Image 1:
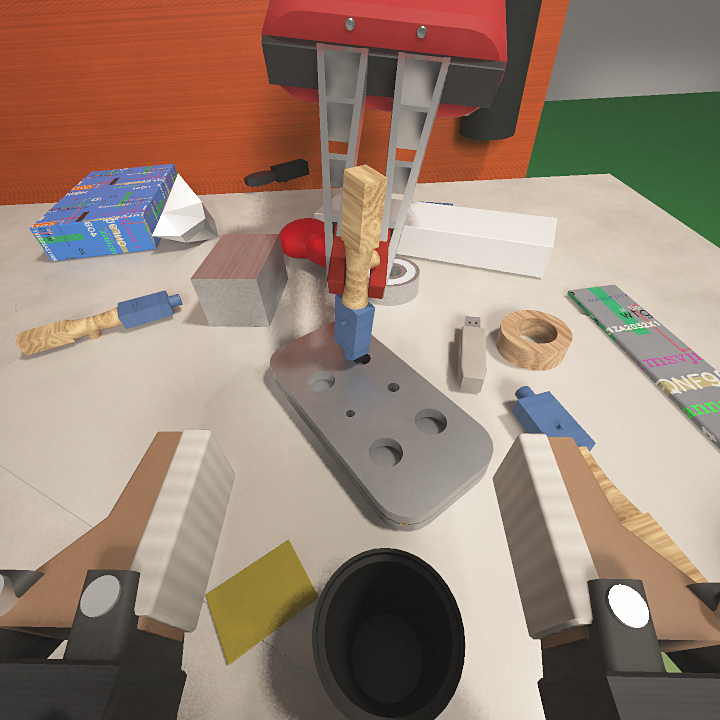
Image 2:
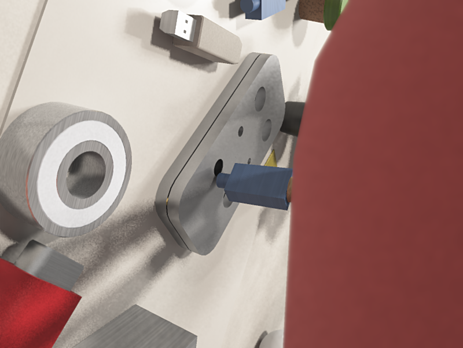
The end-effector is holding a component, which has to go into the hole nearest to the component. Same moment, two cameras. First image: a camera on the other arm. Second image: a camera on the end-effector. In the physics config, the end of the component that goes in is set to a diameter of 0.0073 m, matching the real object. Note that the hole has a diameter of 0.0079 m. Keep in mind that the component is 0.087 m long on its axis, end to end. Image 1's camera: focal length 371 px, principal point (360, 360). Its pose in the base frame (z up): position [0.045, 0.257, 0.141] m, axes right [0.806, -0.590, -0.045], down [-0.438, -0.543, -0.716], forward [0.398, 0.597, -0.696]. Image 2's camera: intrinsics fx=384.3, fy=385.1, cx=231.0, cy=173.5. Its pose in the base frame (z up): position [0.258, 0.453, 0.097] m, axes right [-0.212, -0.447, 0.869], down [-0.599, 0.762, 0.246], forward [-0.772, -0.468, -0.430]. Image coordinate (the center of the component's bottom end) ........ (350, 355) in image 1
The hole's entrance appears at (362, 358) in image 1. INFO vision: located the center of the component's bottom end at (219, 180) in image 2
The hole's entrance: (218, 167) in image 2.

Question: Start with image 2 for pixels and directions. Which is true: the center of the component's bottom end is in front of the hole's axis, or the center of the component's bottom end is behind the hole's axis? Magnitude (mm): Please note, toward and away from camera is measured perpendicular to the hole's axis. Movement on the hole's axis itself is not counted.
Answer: 1 mm behind
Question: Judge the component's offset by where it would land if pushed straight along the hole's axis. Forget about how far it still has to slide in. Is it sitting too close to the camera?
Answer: No
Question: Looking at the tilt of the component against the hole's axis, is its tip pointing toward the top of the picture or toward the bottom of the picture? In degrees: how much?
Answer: 8 deg down
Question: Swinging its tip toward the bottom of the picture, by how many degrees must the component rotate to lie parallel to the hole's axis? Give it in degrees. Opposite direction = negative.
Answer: -8
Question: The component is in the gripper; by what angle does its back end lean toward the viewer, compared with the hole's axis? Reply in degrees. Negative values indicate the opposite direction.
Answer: -2
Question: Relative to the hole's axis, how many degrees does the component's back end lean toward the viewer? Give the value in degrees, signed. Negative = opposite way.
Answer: -2
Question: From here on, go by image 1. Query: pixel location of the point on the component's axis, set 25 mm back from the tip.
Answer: (353, 317)
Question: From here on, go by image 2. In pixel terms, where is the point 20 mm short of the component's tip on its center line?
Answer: (258, 185)
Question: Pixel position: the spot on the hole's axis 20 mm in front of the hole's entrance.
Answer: (256, 178)
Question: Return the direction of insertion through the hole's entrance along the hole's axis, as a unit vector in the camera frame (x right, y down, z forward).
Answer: [-0.87, -0.25, 0.43]
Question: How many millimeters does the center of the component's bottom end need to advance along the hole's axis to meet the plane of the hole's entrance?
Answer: 2 mm
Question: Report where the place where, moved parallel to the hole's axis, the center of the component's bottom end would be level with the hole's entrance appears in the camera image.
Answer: (216, 179)
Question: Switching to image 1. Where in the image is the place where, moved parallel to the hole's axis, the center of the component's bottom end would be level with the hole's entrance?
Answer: (350, 357)
